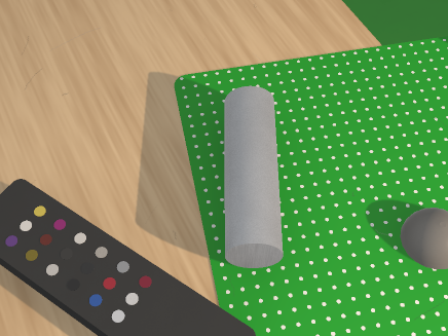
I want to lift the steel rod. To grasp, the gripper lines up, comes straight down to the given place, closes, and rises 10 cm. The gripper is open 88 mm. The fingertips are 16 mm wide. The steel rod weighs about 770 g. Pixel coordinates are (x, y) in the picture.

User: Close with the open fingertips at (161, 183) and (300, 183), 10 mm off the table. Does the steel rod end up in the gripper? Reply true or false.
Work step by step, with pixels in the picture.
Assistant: Way in: clear.
The fingers overlap it by 23 mm from their tips.
Width at the pads: 32 mm
Once gripped, the pads press on it head-on.
Weight: about 770 g
Center of mass: (251, 172), 4 mm horizontally from the middle of where it's gripped
The pads can hold that.
Answer: true
